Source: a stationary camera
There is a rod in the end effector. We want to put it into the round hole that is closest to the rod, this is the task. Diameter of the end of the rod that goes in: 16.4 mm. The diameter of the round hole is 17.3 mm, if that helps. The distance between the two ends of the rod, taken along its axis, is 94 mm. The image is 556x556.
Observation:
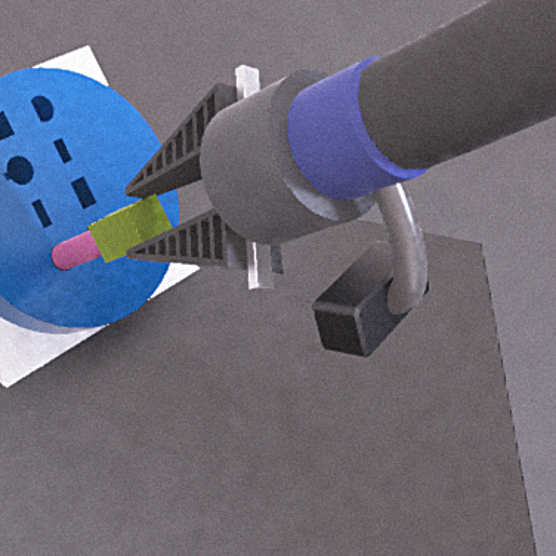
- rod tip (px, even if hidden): [62, 256]
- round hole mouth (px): [63, 256]
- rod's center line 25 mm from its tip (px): [84, 247]
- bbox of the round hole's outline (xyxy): [51, 243, 75, 270]
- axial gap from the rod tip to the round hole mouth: 1.2 mm
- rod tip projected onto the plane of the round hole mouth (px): [61, 257]
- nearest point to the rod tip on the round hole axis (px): [64, 256]
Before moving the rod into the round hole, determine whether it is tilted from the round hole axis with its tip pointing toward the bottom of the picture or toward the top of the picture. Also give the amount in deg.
0 deg
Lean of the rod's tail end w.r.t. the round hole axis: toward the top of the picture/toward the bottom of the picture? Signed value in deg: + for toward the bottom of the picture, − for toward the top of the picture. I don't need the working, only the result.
0
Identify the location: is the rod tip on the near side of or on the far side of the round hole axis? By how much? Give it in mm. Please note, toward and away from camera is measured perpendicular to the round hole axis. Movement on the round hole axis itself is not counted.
1.1 mm to the near side
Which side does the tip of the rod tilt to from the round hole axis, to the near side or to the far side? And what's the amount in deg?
0 deg
